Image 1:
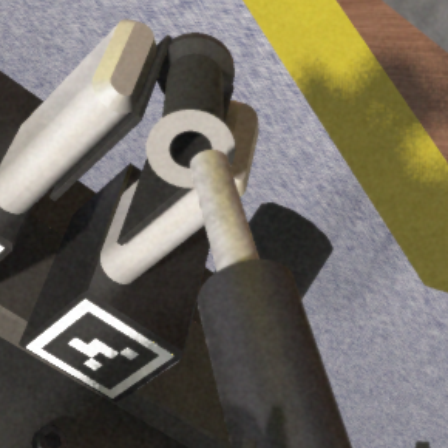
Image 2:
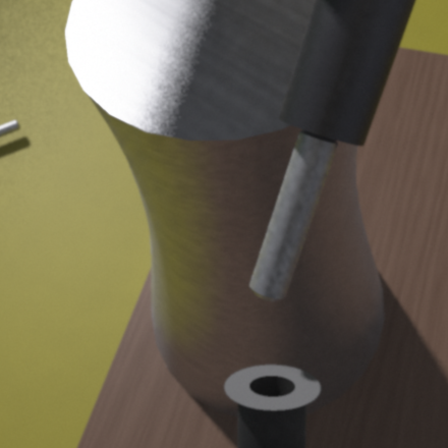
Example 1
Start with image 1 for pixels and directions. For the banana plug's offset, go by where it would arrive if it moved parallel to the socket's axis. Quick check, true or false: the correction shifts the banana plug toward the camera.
False
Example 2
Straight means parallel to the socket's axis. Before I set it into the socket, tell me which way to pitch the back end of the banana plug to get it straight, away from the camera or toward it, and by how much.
Toward the camera by 12°
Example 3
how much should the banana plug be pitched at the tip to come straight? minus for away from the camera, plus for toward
-12°
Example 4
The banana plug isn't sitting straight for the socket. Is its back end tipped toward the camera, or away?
Away
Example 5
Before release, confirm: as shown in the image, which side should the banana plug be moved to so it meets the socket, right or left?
Left
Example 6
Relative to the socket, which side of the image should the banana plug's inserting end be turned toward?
Right
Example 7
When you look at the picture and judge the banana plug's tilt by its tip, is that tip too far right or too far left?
The tip is too far left.
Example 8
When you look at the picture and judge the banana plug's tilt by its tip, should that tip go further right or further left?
The tip should go further right.
